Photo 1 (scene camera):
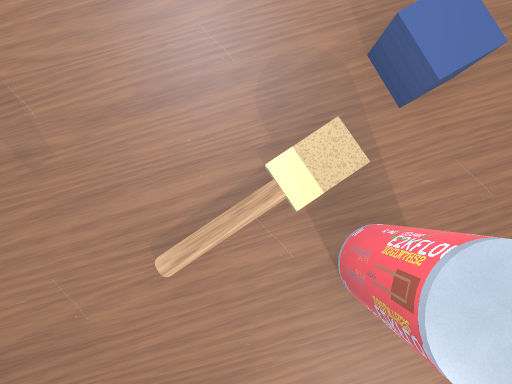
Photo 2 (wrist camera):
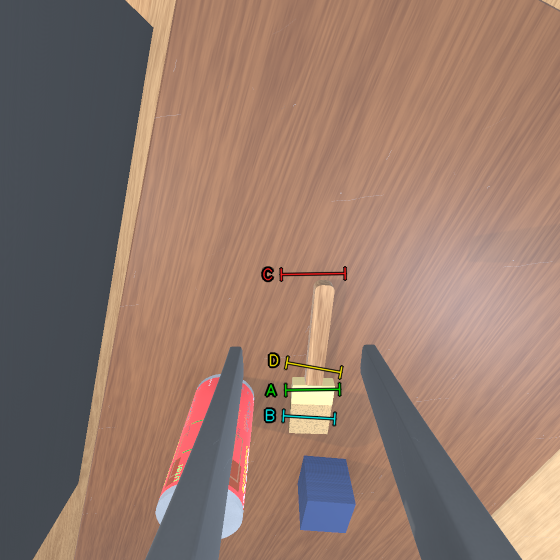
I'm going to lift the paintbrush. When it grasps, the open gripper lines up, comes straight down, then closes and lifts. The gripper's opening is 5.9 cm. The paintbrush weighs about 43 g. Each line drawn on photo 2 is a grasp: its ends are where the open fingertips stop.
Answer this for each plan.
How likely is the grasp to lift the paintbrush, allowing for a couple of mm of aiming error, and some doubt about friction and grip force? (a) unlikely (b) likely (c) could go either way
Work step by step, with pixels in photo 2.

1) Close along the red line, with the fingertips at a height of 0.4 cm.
Open fingertips: [281, 274] and [345, 273]
Way in: clear.
The fingers overlap it by 0.8 cm from their tips.
They only catch its edge, so the first finger pushes it aside.
Answer: a
